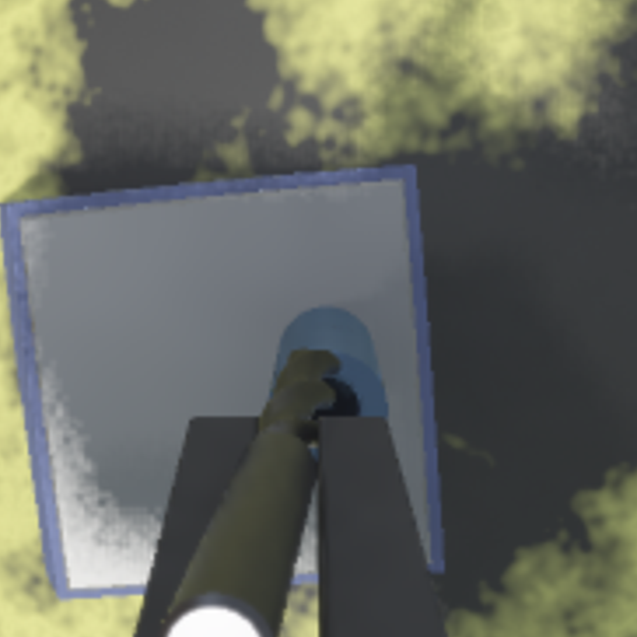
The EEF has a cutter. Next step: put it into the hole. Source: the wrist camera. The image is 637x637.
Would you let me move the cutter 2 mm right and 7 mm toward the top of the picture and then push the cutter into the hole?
No. That move goes the wrong way. Tilt the cutter's tail end 3.5° right, pivoting on its leading end. Move the cutter 2 mm right and 7 mm toward the bottom of the picture. Then push it straight in.
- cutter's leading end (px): [314, 362]
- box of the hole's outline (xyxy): [295, 378, 360, 442]
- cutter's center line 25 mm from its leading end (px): [296, 415]
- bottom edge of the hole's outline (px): [327, 442]
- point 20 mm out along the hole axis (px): [328, 452]
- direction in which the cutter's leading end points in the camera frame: [0.10, -0.22, 0.97]

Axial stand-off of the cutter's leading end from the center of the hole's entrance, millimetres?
Can't tell exactly from nearly end-on: about 0 to 11 mm. A side view would settle it.
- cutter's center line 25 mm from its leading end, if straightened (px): [313, 410]
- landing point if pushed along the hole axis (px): [315, 352]
